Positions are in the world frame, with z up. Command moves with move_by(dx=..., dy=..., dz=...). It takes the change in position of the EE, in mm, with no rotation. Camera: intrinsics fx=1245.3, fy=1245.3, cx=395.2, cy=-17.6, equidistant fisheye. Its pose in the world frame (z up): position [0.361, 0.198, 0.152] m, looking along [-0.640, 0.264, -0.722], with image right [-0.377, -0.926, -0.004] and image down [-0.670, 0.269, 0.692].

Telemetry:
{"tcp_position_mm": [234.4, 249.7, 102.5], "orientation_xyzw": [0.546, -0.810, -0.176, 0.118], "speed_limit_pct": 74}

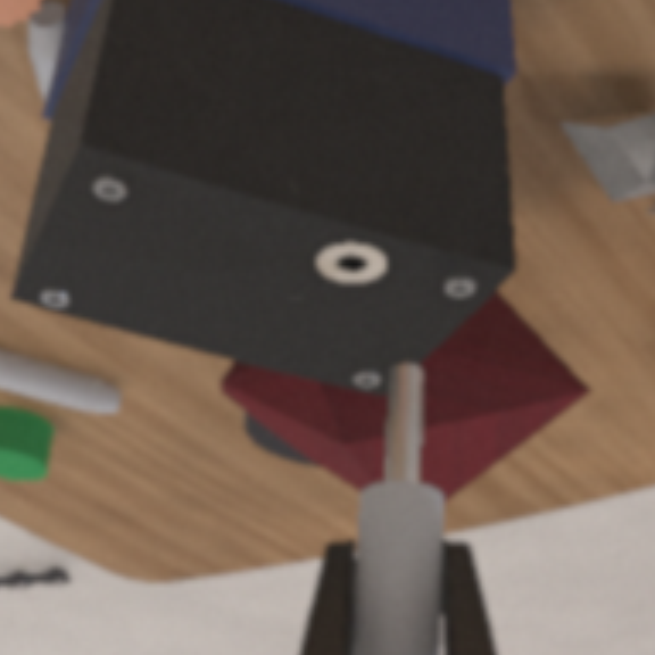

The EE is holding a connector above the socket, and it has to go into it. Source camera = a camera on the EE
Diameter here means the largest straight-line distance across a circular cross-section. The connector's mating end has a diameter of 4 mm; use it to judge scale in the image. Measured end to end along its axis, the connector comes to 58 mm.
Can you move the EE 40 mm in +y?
move_by(dx=0.0, dy=40.0, dz=0.0)

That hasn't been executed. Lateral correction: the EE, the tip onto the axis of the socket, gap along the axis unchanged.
move_by(dx=5.8, dy=5.2, dz=0.0)
